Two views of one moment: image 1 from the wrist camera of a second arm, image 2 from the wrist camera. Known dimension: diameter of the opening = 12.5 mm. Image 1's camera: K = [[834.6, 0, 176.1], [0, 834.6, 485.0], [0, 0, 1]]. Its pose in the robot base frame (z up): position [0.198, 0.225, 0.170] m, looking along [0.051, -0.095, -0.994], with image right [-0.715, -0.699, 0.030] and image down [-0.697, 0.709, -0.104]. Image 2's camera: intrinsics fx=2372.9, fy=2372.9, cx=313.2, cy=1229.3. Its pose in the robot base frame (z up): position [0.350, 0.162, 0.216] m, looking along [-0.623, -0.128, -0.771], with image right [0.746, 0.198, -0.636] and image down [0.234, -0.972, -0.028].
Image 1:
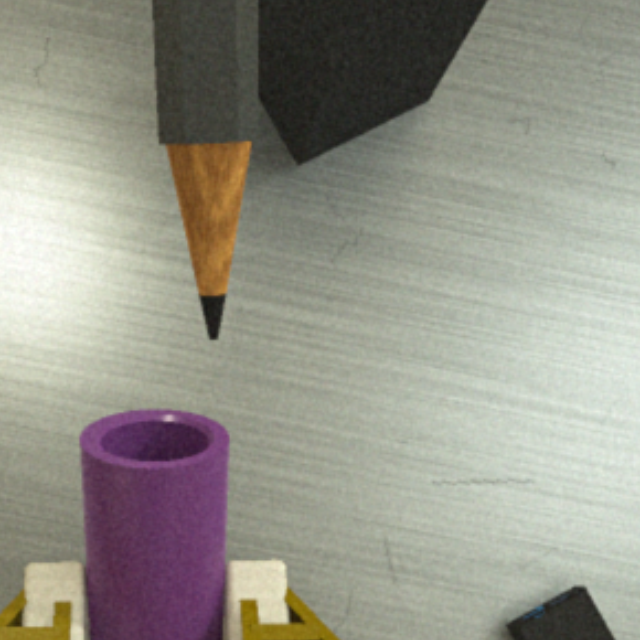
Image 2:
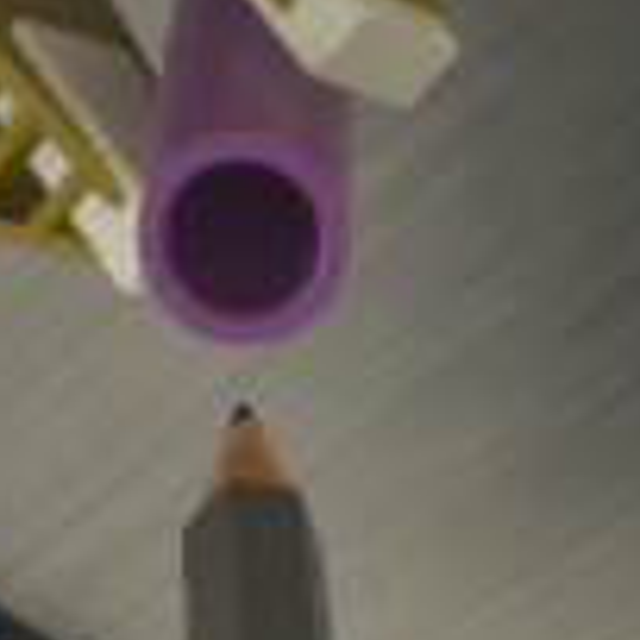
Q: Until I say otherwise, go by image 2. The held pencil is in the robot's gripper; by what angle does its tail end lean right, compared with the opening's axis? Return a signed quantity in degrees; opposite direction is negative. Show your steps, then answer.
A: Leading end at x=241, y=409
30 mm back along its center line: x=257, y=603
If it were straight, that would be at x=227, y=602
The difference has a component of 30.0 px right
At about 14.1 px/mm, that's 30.0 / 14.1 = 2.1 mm
Its tail end leans asin(2.1 / 30) = 4° that way, so its leading end points left
So: 4
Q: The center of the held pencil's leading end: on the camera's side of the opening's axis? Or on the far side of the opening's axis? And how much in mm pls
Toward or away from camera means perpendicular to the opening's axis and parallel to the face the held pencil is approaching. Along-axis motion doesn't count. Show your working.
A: Image 2: leading end at x=241, y=409, opening at x=242, y=242
Image 1: leading end at x=213, y=338, opening at x=154, y=436
Let g be the gap along the axis, d the offset away from image 2's camera, and s the offset to the right in image 2
s ≈ 0.9 mm
In image 2 it looks 12.2 mm out along the axis: 0.38 g + 0.93 d - 0.01 s = 12.2
In image 1 it looks 11.3 mm out along the axis: 0.92 g + 0.23 d + 0.32 s = 11.3
Solving: g = 9.7 mm, d = 9.2 mm
So: 9.2 mm to the far side
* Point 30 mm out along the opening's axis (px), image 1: x=152, y=155
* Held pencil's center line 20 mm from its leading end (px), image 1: x=209, y=153
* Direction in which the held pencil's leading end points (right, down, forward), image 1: [0.04, 0.92, 0.40]
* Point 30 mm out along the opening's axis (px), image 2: x=228, y=414
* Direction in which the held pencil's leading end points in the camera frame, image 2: [-0.06, -0.70, 0.71]
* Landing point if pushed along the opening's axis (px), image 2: x=245, y=356
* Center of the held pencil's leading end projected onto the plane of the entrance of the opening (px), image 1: x=211, y=415
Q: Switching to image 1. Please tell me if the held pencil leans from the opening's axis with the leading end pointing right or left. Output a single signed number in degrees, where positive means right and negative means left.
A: 3
